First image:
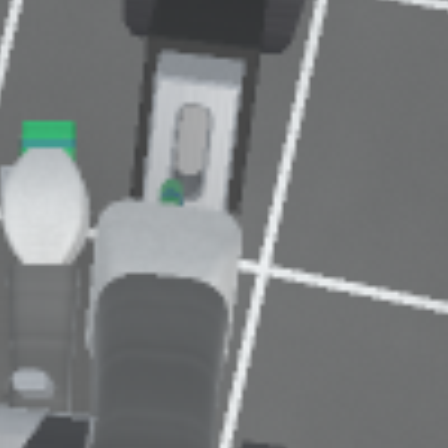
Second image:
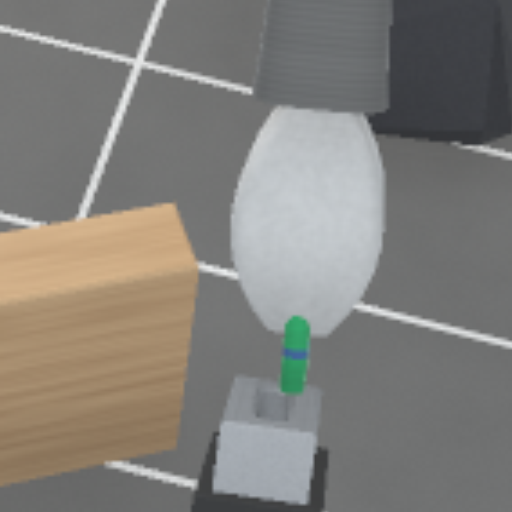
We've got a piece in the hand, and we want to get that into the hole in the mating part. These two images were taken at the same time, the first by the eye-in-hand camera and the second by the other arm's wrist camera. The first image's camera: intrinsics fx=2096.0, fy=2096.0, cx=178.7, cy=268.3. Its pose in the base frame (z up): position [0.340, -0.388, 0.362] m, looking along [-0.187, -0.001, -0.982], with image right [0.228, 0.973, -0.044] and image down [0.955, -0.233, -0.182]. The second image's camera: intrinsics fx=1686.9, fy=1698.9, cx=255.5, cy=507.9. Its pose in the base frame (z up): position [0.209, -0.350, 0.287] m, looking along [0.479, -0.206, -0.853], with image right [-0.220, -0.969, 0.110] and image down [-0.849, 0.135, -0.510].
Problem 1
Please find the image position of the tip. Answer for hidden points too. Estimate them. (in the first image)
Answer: (168, 220)
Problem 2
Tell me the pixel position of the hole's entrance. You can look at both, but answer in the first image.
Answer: (189, 153)
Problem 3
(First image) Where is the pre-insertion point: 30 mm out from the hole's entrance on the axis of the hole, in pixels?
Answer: (166, 300)
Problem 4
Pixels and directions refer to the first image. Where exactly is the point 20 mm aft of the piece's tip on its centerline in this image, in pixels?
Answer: (161, 307)
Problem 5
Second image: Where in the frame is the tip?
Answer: (293, 378)
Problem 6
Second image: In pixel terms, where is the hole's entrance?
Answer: (274, 403)
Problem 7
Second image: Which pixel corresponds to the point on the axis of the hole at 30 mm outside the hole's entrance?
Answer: (321, 64)
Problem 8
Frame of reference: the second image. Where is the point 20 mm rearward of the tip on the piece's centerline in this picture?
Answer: (313, 168)
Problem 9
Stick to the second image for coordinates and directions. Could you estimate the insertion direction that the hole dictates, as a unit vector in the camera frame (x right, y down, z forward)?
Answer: [-0.13, 0.93, 0.34]
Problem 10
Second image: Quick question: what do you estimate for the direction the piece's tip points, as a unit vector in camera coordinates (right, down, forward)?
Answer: [-0.08, 0.91, 0.40]
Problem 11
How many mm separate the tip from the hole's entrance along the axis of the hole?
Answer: 0 mm
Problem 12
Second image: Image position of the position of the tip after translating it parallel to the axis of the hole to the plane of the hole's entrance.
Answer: (293, 383)
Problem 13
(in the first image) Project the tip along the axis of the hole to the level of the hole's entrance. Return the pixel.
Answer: (168, 218)
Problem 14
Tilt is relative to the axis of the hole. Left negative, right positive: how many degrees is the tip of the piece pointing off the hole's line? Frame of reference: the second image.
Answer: 2°
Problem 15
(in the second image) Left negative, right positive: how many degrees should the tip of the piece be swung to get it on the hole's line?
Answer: -2°
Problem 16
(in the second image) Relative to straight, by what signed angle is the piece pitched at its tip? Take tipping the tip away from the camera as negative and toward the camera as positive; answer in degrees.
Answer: -4°
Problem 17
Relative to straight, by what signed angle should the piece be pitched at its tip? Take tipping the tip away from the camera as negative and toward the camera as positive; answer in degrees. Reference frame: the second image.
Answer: +4°
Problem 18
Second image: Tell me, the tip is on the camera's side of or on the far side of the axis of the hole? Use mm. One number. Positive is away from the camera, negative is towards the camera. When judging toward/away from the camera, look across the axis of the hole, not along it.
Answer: +7
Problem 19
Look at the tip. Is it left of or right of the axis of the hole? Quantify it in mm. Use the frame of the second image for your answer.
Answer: 1 mm right
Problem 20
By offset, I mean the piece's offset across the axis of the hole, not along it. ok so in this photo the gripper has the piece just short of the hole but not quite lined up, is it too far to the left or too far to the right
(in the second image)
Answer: too far to the right
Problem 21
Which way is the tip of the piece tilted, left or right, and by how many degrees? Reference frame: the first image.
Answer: Left, 2 degrees
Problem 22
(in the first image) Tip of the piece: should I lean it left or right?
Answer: Right.
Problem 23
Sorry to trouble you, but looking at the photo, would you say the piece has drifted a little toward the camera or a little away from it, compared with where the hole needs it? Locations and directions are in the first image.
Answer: away
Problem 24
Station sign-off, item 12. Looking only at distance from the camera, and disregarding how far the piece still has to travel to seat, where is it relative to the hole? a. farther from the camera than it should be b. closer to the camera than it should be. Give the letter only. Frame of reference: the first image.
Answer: a
